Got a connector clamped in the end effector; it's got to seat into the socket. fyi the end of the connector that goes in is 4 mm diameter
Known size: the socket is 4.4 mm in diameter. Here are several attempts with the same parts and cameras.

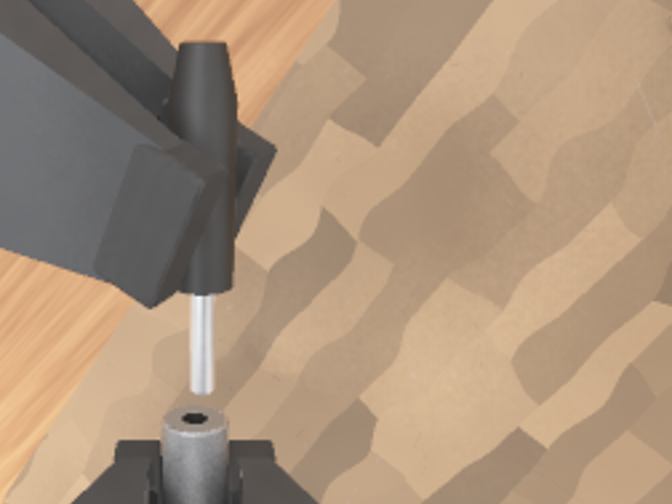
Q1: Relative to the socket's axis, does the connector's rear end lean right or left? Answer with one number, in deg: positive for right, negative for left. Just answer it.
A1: 0
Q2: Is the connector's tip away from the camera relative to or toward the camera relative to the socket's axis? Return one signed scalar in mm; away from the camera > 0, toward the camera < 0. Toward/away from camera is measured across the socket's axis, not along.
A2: 2
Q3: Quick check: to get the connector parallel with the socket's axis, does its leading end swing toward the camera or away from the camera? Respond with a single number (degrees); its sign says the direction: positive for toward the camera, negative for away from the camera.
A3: 1
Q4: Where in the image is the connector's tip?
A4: x=202, y=391

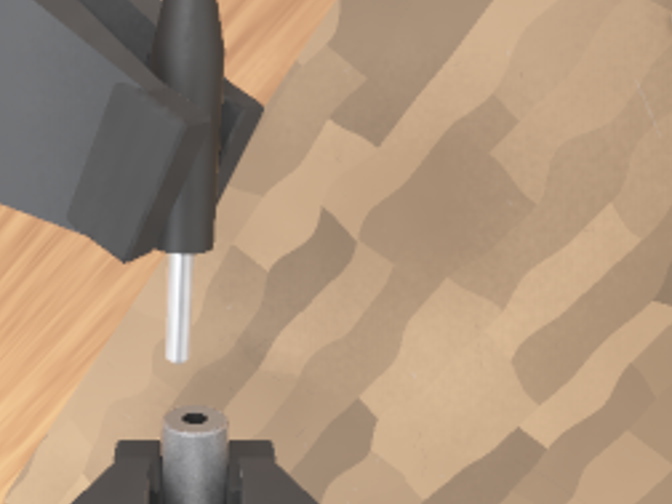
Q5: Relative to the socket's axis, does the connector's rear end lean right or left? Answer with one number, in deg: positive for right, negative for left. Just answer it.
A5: 2
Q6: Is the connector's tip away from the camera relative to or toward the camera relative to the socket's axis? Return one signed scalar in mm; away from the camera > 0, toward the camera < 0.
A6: 0
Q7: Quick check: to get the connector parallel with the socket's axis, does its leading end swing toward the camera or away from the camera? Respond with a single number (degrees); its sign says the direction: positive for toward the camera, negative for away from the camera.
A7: -1
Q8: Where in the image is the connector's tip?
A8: x=177, y=360

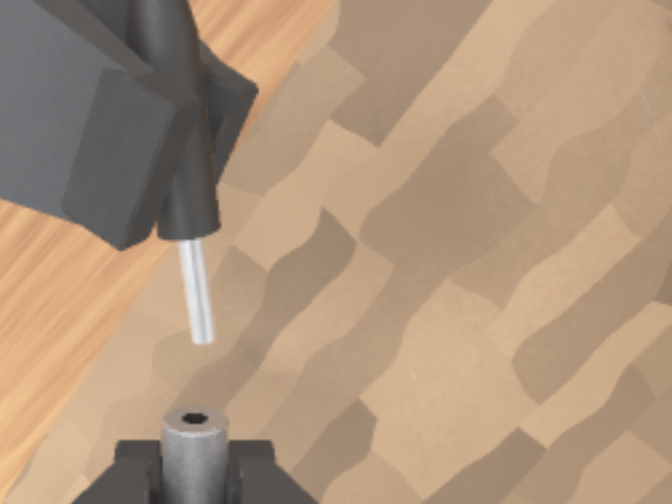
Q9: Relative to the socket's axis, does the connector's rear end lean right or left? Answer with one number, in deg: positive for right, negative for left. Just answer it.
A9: -8
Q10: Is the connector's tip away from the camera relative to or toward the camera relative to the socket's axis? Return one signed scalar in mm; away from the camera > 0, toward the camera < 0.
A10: 3
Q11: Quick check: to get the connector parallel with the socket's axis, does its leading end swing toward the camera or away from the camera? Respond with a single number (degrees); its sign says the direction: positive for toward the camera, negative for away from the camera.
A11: 3
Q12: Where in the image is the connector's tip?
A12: x=204, y=341

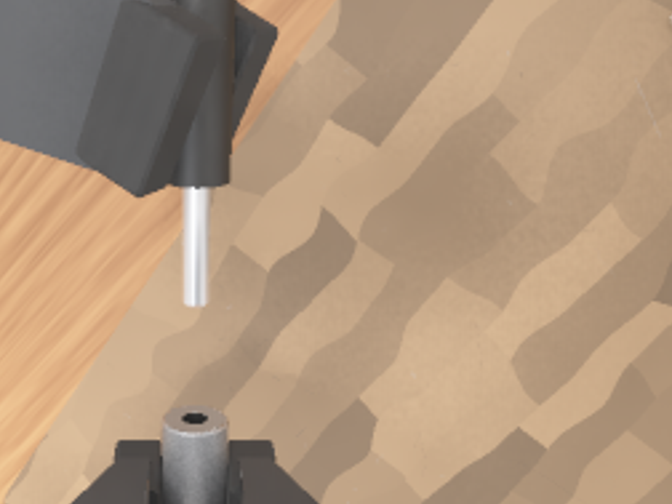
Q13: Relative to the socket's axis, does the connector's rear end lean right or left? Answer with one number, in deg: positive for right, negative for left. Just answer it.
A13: 0
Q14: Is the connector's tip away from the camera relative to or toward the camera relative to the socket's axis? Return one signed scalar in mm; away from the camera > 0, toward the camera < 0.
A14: 0
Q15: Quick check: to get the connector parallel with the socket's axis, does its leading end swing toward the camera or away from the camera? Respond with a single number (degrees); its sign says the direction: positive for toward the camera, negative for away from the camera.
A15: 0
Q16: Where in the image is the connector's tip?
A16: x=195, y=305

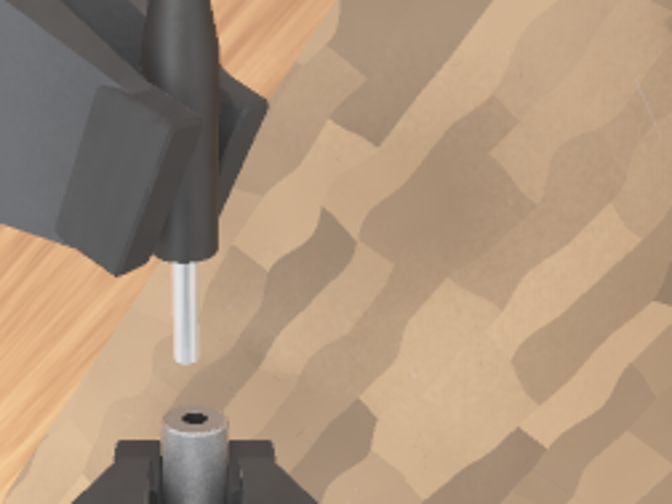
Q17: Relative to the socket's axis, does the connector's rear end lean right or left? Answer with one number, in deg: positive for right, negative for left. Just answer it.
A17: -1
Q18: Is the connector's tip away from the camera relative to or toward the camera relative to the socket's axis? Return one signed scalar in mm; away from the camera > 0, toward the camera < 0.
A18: -2
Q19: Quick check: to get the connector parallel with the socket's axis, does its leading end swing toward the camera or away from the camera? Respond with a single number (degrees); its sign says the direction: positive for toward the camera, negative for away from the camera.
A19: 8
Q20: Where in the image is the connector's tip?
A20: x=186, y=360

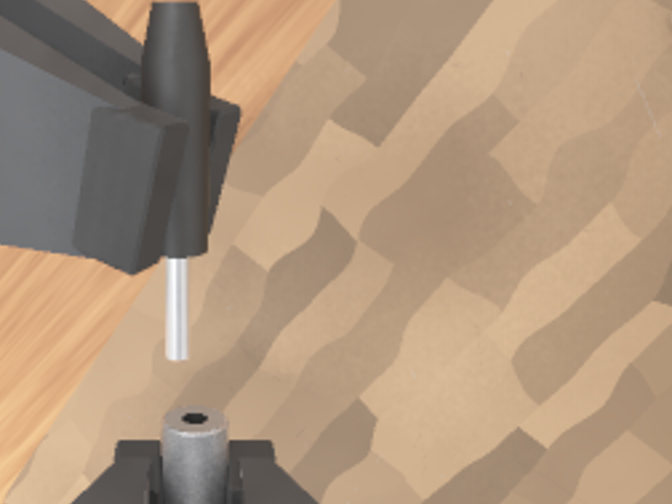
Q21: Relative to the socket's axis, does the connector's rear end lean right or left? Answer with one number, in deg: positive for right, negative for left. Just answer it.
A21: 0
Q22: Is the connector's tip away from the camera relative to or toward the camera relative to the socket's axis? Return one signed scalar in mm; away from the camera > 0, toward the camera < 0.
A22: 5
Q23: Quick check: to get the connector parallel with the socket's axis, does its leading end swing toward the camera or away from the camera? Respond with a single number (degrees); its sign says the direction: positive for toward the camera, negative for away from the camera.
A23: 0
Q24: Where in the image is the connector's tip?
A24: x=178, y=359

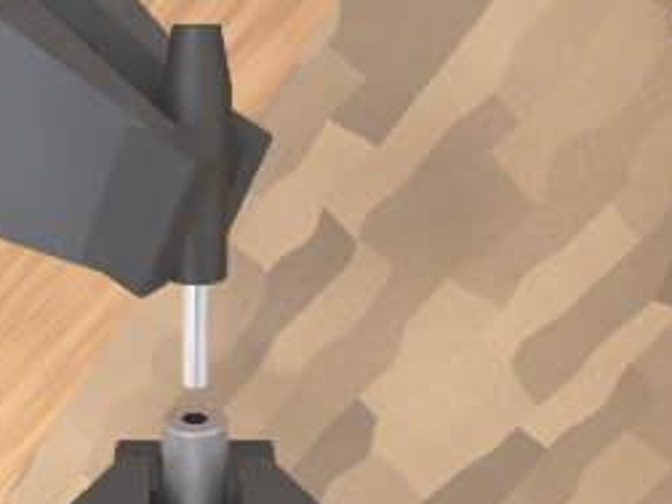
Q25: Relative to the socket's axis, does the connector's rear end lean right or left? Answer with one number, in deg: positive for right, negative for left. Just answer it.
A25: 0
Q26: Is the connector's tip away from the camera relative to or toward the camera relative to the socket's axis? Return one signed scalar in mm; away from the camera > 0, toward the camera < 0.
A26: 0
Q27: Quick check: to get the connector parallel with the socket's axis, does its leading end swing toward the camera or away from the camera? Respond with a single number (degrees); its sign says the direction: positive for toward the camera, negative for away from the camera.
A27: 0
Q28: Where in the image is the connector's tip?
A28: x=195, y=386

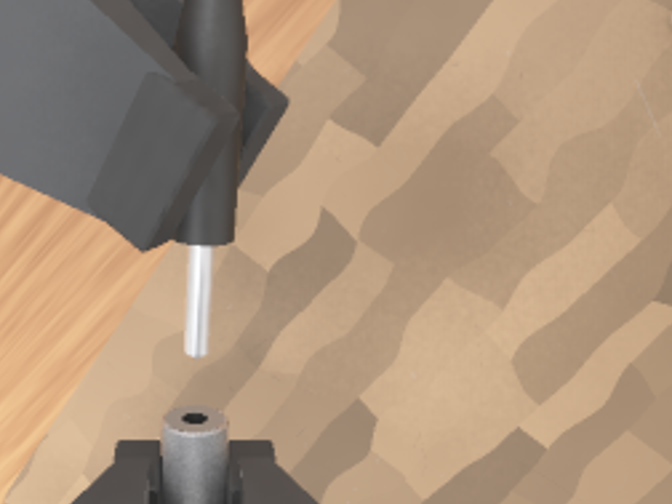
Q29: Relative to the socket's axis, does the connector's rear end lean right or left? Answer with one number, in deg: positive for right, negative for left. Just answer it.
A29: 2
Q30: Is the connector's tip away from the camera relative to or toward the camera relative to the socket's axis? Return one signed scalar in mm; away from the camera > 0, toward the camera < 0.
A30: 0
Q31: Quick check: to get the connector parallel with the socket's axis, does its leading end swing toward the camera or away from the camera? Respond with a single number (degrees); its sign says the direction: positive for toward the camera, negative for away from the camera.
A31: -2
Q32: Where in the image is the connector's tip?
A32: x=196, y=354
